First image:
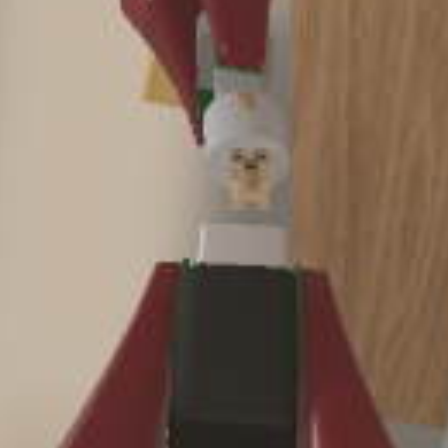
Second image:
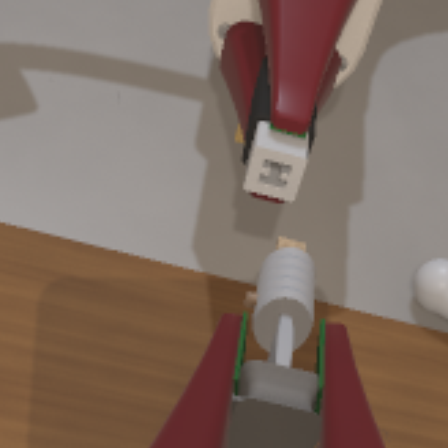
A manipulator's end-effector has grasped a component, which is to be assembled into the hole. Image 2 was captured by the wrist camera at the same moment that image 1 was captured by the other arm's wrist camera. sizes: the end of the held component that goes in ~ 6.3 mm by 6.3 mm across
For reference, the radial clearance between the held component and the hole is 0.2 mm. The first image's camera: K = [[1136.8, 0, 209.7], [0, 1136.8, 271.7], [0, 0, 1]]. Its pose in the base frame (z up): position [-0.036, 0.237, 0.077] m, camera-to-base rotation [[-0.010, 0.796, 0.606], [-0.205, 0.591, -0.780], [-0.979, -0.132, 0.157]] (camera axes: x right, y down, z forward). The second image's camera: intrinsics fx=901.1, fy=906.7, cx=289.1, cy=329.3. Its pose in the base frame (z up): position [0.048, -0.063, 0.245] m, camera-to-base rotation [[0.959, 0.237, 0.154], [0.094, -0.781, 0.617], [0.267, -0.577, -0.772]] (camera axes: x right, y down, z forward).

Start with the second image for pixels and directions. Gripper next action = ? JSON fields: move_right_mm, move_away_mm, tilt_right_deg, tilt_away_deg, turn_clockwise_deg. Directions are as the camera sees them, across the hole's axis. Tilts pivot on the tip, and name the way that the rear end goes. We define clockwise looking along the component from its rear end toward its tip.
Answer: {"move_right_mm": -5.0, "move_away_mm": -2.0, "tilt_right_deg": 0, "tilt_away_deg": 6, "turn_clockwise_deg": 0}
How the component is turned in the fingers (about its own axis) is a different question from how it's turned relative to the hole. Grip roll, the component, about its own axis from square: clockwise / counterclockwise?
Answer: Clockwise
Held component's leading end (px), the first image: (252, 195)
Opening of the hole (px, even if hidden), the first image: (242, 259)
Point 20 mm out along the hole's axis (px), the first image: (246, 188)
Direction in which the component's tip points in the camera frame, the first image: [0.04, 0.62, -0.78]
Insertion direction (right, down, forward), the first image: [-0.06, 0.60, -0.79]
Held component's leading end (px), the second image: (289, 251)
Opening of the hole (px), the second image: (274, 174)
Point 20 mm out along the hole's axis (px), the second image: (269, 225)
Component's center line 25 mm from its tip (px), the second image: (282, 319)
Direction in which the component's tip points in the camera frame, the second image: [0.05, -0.61, 0.79]
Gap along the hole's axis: 25.8 mm
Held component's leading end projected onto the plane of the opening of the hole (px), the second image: (294, 183)
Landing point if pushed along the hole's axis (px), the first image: (247, 286)
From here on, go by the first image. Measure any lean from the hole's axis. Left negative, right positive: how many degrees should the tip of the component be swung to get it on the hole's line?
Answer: -6°
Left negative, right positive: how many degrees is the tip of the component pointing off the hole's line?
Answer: 6°
